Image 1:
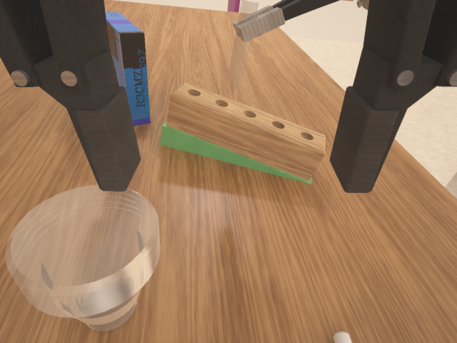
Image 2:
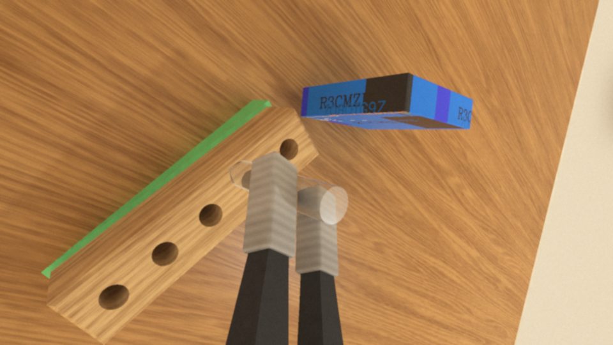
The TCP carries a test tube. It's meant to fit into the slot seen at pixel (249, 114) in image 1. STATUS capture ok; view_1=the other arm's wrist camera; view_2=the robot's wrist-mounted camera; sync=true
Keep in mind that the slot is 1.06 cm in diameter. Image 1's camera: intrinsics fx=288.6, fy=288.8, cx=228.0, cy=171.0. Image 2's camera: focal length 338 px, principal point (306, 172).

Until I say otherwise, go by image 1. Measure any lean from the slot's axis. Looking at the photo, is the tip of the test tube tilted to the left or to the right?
To the right.

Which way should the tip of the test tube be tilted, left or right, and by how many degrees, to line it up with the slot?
Left, 5 degrees

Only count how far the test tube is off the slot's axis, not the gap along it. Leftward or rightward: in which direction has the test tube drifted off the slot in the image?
Leftward

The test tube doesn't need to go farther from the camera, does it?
Yes, it does.

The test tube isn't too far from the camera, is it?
No, it isn't.

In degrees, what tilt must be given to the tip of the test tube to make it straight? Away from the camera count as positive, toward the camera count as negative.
+3°

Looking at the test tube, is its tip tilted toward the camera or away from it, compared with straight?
toward

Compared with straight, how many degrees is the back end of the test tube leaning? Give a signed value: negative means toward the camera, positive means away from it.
+3°
